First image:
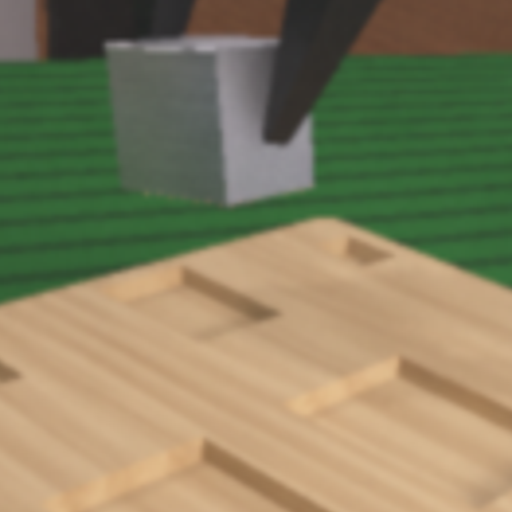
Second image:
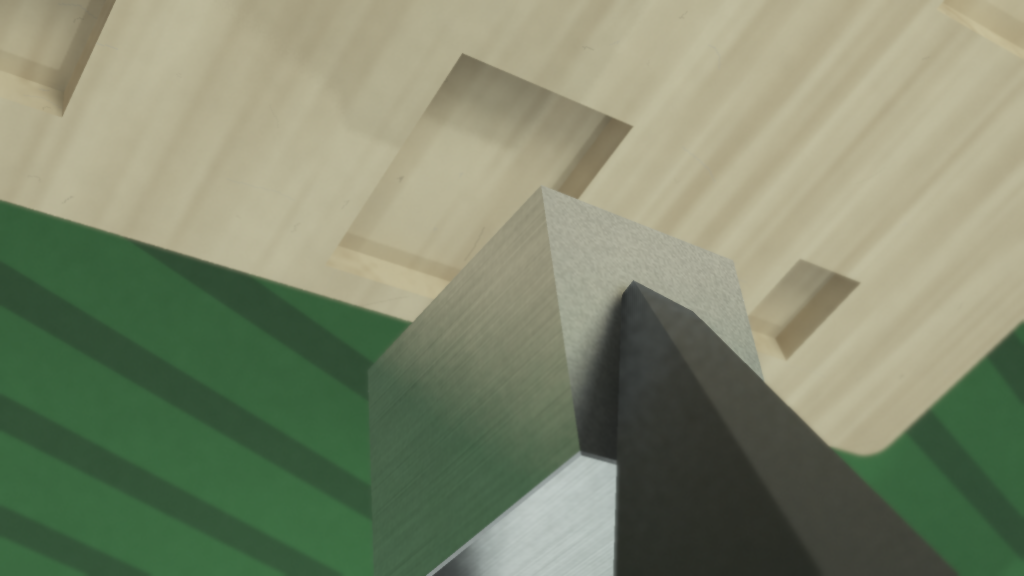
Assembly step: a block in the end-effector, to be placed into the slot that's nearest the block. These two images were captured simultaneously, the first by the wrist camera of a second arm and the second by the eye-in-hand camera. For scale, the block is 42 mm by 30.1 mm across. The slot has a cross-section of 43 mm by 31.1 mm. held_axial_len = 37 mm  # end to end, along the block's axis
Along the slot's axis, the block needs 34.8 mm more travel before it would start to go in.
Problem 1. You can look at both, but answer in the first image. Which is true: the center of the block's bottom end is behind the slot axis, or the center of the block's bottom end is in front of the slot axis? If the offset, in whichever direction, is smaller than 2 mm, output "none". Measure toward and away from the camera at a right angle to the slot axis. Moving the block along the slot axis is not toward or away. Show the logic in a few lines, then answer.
The first image: leading end at (216, 187), slot at (190, 301)
The second image: leading end at (543, 315), slot at (476, 196)
Let g be the gap along the axis, d the offset away from the first image's camera, and s the offset to the right in the first image
s ≈ 6.2 mm
In the first image it looks 30.0 mm out along the axis: 0.92 g + 0.4 d = 30.0
In the second image it looks 4.0 mm across the axis (right is positive): -1.0 d - 0.07 s = 4.0
Solving: g = 34.5 mm, d = -4.4 mm
Answer: In front

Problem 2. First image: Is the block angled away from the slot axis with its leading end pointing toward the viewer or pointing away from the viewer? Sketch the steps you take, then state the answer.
If it were straight, the block would be seen about 71° from end-on
It's seen about 80° from end-on
Its rear end leans 80 - 71 = 9° away from the viewer, so its leading end points toward the viewer
Answer: Toward

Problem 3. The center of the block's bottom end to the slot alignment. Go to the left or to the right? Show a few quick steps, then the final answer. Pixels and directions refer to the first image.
Leading end at (216, 187), slot at (190, 301)
Gap along the axis ≈ 34.8 mm
Pushed straight in, it lands at (212, 309)
Its miss has a component of 22.4 px to the right
Scale that way ≈ 3.63 px/mm
Offset = 22.4 / 3.63 = 6.2 mm
Answer: Left
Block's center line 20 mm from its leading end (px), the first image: (210, 109)
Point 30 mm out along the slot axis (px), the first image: (192, 198)
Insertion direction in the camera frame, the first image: [-0.10, 0.87, 0.49]
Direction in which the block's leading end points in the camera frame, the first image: [0.03, 0.93, 0.37]
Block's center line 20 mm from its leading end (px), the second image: (561, 444)
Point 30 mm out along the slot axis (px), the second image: (517, 330)
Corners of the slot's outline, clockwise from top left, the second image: (462, 53), (633, 126), (489, 316), (325, 265)
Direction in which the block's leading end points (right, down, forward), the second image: [-0.09, -0.78, 0.61]
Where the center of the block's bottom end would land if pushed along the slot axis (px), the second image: (492, 158)
